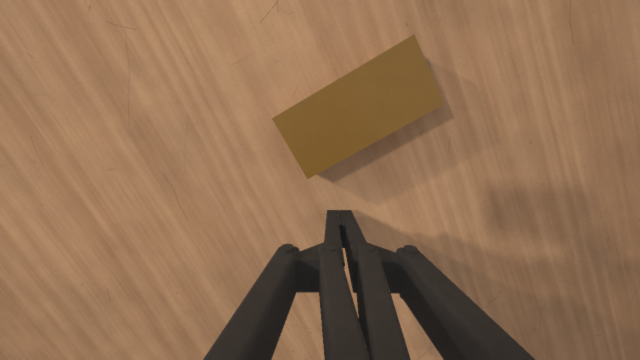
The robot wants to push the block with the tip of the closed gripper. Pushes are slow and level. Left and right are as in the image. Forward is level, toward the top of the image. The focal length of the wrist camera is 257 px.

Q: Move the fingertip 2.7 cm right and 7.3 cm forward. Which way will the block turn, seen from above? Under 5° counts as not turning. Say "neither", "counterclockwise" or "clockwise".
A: counterclockwise
